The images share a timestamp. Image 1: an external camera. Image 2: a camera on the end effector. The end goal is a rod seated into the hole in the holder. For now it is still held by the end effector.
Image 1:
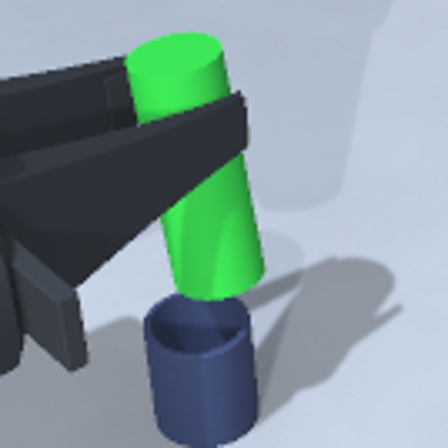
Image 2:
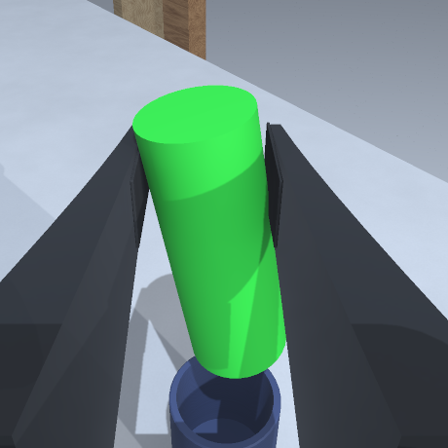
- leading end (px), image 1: (219, 275)
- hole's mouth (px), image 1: (196, 321)
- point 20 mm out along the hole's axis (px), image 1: (190, 266)
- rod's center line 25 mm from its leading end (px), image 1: (203, 197)
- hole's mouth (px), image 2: (224, 394)
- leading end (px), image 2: (238, 335)
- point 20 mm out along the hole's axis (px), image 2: (226, 346)
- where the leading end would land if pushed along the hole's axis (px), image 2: (236, 371)
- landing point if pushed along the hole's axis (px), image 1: (224, 317)
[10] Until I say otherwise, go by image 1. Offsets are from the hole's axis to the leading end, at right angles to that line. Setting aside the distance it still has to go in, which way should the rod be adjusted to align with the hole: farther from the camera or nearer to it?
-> Nearer
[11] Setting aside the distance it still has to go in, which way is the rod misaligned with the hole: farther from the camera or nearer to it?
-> Farther
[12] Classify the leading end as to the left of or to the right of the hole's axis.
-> right
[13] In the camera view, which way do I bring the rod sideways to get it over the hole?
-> To the left
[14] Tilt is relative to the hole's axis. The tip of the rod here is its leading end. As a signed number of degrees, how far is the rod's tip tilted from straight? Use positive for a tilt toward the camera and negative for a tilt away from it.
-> +8.1°
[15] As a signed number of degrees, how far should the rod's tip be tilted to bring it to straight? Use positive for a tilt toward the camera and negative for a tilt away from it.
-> -8.1°
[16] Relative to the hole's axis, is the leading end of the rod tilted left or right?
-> right
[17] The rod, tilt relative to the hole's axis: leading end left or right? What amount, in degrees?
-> 4.9 deg right
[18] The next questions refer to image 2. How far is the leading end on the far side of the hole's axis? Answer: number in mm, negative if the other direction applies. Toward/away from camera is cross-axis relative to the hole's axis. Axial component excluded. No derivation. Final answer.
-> 7
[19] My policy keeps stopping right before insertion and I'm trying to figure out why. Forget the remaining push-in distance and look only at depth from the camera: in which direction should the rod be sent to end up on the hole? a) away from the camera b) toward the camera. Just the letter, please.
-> b
